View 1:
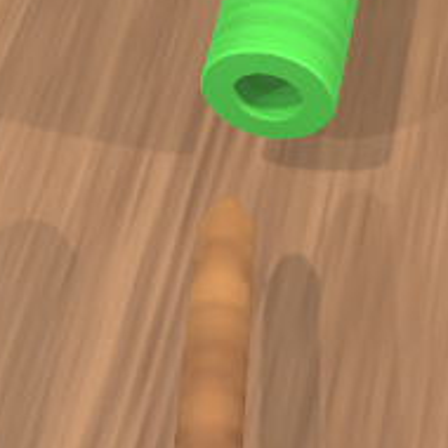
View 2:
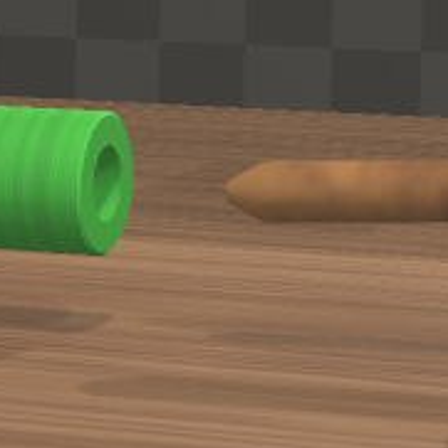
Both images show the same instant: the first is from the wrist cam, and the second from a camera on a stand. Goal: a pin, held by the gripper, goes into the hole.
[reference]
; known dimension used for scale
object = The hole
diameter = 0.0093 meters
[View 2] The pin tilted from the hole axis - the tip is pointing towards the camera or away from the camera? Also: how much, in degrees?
Towards, 8°
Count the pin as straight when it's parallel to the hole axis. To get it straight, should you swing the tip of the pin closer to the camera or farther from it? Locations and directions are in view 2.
farther
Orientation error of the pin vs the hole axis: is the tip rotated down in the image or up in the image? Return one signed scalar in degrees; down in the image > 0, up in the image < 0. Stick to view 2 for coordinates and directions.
3
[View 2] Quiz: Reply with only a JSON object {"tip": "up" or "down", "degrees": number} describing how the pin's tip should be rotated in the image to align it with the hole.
{"tip": "up", "degrees": 3}
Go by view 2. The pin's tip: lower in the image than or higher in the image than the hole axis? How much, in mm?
0 mm
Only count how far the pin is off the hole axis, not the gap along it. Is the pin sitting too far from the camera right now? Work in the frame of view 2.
No
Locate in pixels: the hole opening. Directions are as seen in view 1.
(267, 98)
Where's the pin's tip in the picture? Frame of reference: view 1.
(229, 201)
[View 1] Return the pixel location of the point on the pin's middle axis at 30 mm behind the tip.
(210, 429)
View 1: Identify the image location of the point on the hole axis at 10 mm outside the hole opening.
(252, 161)
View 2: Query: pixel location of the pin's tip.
(228, 192)
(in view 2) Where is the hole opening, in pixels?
(107, 183)
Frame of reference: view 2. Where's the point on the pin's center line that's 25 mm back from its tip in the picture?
(435, 192)
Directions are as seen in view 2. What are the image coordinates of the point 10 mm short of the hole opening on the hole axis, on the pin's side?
(183, 188)
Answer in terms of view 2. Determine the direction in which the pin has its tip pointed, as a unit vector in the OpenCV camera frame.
[-0.98, 0.03, 0.18]
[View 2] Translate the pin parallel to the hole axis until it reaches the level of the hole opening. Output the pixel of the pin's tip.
(102, 184)
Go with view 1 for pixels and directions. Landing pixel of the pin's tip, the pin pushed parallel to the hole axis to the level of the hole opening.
(255, 96)
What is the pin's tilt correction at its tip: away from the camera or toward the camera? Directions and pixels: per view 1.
The tip needs 4° toward the camera.
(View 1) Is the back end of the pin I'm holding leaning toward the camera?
Yes.
